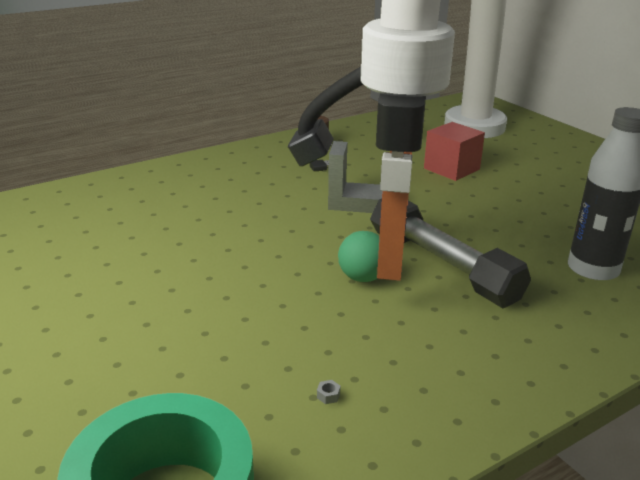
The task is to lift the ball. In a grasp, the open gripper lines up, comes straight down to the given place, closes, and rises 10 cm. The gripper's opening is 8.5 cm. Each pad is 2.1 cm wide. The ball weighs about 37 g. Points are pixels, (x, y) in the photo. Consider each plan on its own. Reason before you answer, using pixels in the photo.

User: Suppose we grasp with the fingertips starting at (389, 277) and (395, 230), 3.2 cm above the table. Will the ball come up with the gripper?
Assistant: Way in: clear.
The fingers overlap it by 1.1 cm from their tips.
They meet a corner or a slope.
That's too steep for friction to hold.
Answer: No.

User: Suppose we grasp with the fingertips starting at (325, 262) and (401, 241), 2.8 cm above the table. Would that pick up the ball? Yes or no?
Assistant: Way in: clear.
The fingers overlap it by 2.1 cm from their tips.
Width at the pads: 4.7 cm
Once gripped, the pads press on it about 10° from head-on.
Weight: about 37 g
Center of mass: (363, 256), 0.3 cm horizontally from the middle of where it's gripped
The pads can hold that.
Answer: Yes

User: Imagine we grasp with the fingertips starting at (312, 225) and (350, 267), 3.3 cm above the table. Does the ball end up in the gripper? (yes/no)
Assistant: Way in: clear.
The fingers overlap it by 1.0 cm from their tips.
They only catch its edge, so the first finger pushes it aside.
Answer: no

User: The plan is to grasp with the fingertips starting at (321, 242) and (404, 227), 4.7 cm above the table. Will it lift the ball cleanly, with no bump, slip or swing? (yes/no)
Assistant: Way in: clear.
The fingers overlap it by 0.2 cm from their tips.
They meet a corner or a slope.
That's too steep for friction to hold.
Answer: no

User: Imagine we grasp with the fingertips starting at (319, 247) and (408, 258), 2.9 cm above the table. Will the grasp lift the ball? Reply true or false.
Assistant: Way in: clear.
The fingers overlap it by 2.0 cm from their tips.
Width at the pads: 4.7 cm
Once gripped, the pads press on it about 10° from head-on.
Weight: about 37 g
Center of mass: (363, 256), 0.1 cm horizontally from the middle of where it's gripped
The pads can hold that.
Answer: true
